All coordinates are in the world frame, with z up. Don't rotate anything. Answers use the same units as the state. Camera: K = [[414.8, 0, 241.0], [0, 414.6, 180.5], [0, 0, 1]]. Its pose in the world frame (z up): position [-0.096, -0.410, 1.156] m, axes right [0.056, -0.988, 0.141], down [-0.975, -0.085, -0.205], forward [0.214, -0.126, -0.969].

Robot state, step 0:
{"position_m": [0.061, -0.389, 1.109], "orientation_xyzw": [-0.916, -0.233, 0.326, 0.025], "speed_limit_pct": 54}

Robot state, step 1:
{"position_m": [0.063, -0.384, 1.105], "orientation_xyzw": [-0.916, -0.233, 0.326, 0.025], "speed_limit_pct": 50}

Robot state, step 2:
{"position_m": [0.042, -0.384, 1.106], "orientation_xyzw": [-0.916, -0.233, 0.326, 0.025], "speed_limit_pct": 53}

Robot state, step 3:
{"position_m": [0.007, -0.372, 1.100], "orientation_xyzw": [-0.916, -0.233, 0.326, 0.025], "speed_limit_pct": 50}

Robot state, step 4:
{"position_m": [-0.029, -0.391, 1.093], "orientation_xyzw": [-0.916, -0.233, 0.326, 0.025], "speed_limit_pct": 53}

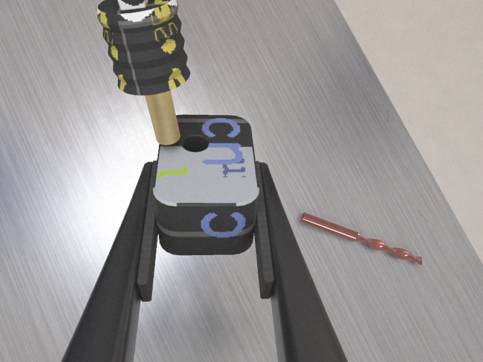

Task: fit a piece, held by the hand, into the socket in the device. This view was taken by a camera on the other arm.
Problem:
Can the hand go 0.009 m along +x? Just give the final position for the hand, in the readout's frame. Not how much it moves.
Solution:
[-0.020, -0.391, 1.093]
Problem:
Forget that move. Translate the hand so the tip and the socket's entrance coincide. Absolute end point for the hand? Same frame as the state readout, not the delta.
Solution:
[-0.029, -0.398, 1.090]
